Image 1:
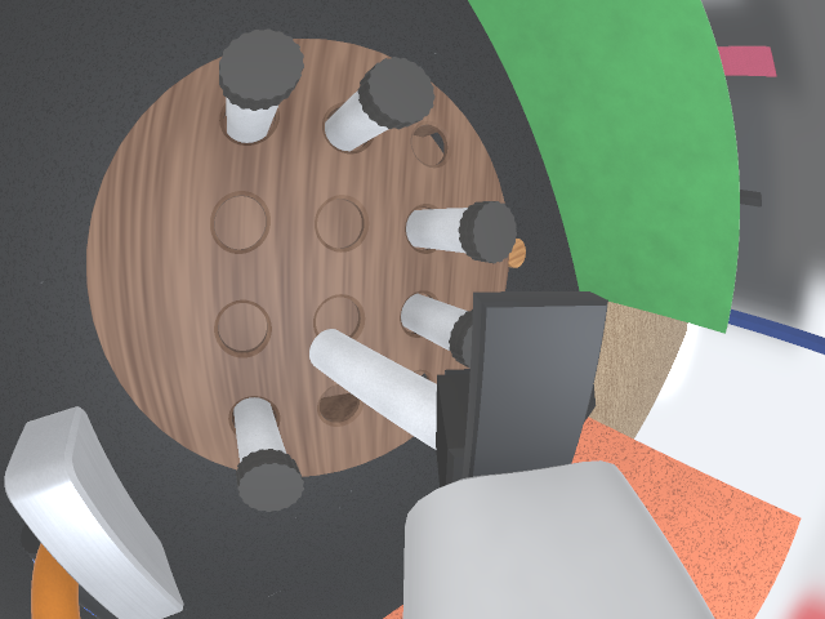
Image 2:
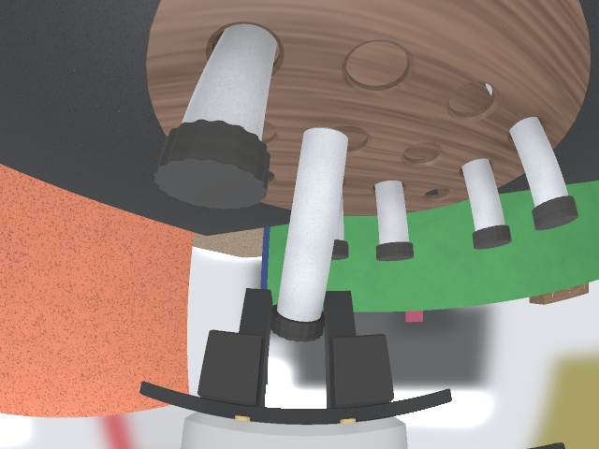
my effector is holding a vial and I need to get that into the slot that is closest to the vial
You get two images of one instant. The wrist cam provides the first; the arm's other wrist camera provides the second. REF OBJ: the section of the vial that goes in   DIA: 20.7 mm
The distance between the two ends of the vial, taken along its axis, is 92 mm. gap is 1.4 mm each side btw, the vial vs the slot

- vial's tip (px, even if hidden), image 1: x=326, y=348
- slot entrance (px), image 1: x=339, y=321
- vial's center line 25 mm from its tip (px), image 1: x=359, y=369
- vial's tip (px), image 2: x=326, y=135
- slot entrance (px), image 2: x=345, y=142
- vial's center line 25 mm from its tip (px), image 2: x=318, y=187
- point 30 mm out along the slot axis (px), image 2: x=349, y=196
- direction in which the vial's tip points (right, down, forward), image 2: [0.15, -0.99, -0.02]
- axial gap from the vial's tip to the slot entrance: 3 mm
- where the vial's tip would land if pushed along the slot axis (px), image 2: x=325, y=130
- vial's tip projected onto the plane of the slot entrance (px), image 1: x=324, y=346
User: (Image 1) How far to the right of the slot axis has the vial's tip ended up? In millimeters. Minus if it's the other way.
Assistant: -9
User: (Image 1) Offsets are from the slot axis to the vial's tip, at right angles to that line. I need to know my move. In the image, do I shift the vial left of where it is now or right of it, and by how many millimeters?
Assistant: Right of it, 9 mm
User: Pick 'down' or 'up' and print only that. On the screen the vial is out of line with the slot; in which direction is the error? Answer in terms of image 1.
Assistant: down
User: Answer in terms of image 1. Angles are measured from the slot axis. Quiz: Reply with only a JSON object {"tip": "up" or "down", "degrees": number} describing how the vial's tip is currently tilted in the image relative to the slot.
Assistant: {"tip": "up", "degrees": 6.9}
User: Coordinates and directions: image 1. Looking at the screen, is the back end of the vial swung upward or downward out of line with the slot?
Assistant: downward
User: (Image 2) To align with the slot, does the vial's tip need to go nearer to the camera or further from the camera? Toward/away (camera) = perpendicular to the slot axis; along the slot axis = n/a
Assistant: further
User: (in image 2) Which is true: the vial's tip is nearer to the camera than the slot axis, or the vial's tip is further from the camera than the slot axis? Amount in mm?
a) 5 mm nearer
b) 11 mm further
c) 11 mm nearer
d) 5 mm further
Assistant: c
